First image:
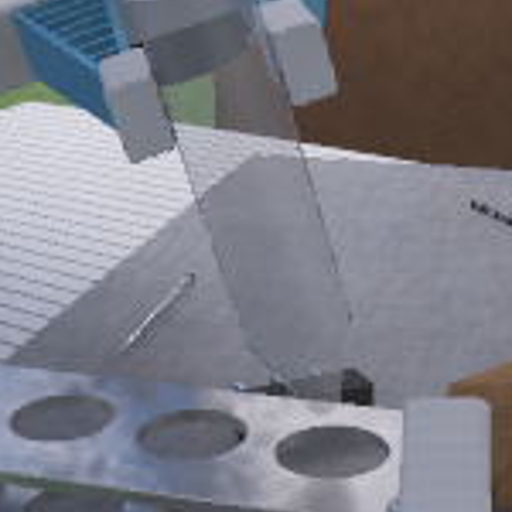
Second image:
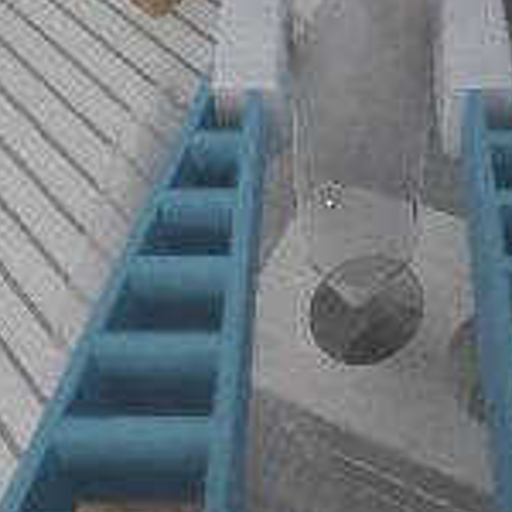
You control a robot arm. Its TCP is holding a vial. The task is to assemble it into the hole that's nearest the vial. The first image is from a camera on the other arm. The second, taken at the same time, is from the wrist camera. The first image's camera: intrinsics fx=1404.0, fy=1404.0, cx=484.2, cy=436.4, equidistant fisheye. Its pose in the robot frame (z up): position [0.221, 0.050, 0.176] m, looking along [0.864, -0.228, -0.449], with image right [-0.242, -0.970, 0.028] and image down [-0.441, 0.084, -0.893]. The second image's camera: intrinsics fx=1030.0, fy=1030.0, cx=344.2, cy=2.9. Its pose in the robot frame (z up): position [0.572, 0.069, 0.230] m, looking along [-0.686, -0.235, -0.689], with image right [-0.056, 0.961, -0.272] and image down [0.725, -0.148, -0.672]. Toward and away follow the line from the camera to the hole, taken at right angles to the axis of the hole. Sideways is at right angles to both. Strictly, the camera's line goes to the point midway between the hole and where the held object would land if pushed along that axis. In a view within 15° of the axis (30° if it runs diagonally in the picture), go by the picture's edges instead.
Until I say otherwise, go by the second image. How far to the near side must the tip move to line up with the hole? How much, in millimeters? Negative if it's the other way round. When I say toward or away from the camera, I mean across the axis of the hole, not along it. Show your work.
The second image: tip at (357, 293), hole at (365, 308)
The first image: tip at (325, 407), hole at (332, 451)
Let g be the gap along the axis, d the offset away from the second image's camera, and s the offset to the right in the second image
s ≈ -0.1 mm
In the second image it looks 3.1 mm out along the axis: 0.52 g + 0.86 d = 3.1
In the first image it looks 8.9 mm out along the axis: 0.89 g - 0.37 d - 0.27 s = 8.9
Solving: g = 9.2 mm, d = -1.9 mm
Answer: -1.9
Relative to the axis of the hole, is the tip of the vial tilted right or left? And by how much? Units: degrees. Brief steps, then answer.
Tip at (357, 293)
50 mm back along its center line: (360, 121)
If it were straight, that would be at (275, 144)
The difference has a component of 85.2 px right
At about 6.25 px/mm, that's 85.2 / 6.25 = 13.6 mm
Its tail end leans asin(13.6 / 50) = 16° that way, so its tip points left
Answer: Left, 16°
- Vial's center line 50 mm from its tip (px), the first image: (253, 188)
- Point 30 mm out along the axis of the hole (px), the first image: (329, 314)
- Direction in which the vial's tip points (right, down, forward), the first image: [0.21, 0.80, 0.56]
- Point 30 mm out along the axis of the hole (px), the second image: (323, 230)
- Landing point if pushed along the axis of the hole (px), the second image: (369, 315)
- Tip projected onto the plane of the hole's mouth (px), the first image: (326, 447)
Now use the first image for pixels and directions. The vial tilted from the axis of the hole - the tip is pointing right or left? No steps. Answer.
Right
